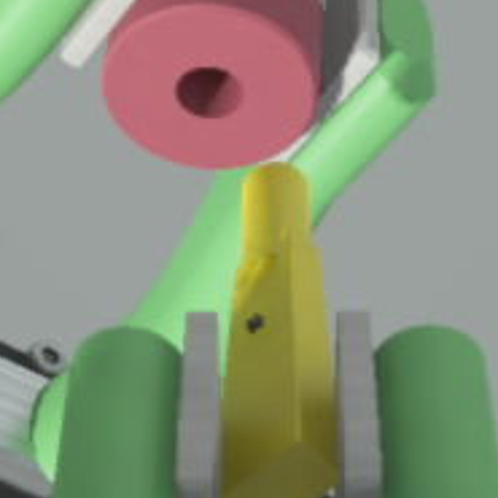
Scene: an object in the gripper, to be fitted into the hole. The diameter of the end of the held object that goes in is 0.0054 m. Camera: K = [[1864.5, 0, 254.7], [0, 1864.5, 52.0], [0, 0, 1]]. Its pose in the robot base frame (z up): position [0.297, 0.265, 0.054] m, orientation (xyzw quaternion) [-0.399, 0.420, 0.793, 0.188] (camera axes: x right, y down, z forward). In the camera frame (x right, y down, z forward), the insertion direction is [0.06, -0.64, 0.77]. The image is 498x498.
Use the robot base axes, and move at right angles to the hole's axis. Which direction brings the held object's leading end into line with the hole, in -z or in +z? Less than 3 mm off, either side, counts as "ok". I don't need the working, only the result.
+z
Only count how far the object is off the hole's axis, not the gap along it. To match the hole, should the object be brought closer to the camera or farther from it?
Farther
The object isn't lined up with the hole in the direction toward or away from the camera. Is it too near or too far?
Too near
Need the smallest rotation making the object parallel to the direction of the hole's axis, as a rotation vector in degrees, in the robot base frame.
[-9, -1, -6]
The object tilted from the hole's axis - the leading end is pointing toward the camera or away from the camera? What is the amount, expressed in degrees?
10° away
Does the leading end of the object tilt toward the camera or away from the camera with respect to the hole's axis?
away
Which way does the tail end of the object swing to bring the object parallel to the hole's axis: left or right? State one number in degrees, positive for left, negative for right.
2
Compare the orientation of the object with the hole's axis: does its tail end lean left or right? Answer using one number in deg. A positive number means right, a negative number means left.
2
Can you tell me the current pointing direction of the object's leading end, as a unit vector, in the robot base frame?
[-0.10, 0.99, 0.02]
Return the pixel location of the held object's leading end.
(276, 188)
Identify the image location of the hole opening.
(209, 93)
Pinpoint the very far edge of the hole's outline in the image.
(207, 118)
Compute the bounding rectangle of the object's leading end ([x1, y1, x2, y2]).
[243, 160, 309, 215]
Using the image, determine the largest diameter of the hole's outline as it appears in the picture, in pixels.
69
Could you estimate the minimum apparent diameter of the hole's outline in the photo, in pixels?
51
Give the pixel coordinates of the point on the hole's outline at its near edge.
(211, 66)
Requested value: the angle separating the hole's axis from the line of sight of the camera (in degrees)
41
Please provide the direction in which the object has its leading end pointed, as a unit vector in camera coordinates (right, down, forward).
[0.01, -0.50, 0.87]
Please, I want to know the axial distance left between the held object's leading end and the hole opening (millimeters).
13.4
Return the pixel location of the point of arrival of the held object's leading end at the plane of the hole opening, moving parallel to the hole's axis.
(284, 80)
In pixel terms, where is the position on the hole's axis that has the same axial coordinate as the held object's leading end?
(196, 200)
